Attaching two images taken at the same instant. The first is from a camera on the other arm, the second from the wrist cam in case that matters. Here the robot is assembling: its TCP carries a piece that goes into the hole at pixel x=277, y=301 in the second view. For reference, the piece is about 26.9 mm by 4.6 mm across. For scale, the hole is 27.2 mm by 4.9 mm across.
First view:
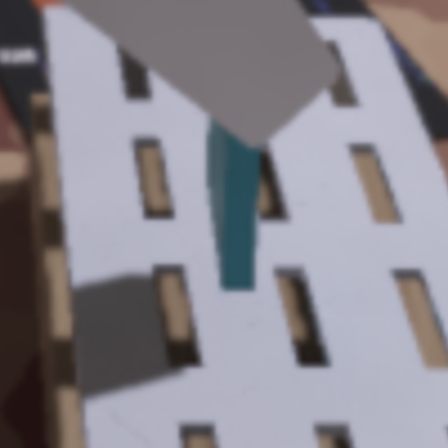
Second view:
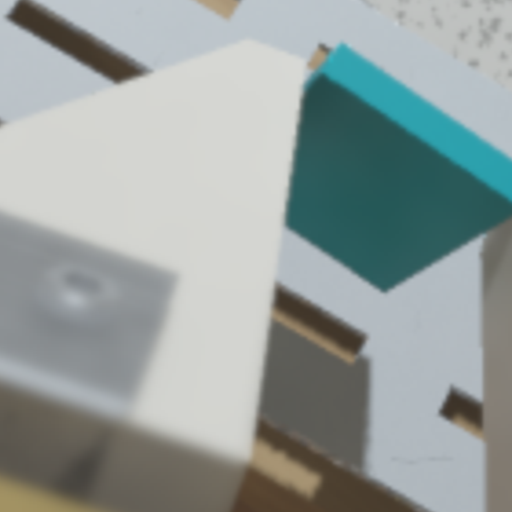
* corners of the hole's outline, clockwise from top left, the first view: (151, 264), (184, 265), (203, 367), (168, 366)
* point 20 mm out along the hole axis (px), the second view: (312, 254)
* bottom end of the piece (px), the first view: (229, 235)

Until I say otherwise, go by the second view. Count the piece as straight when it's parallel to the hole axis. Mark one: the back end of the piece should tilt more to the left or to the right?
left

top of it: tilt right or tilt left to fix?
left

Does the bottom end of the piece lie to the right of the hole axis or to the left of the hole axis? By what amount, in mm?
1 mm right

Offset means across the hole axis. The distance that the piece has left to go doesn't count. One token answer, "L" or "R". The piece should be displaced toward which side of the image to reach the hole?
L
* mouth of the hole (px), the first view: (176, 313)

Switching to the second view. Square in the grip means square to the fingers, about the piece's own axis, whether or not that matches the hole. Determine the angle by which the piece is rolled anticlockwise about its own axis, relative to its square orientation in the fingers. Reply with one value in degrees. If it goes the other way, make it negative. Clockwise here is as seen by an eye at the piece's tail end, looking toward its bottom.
-12
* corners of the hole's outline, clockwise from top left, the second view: (202, 237), (369, 335), (354, 365), (184, 266)
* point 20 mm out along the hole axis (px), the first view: (187, 193)
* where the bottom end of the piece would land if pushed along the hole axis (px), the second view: (289, 254)
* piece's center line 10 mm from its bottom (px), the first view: (231, 177)

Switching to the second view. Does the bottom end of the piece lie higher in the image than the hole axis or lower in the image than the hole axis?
higher

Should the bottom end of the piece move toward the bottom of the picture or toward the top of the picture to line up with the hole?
down
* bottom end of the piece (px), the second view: (310, 225)
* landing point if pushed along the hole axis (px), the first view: (222, 307)
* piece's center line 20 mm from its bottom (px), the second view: (355, 188)

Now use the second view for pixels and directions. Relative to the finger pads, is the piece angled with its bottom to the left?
yes

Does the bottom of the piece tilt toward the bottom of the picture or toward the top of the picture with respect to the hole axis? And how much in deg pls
6° up

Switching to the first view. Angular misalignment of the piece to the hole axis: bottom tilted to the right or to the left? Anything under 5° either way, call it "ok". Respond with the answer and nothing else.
ok

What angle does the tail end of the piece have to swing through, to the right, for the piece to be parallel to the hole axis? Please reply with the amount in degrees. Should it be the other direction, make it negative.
3
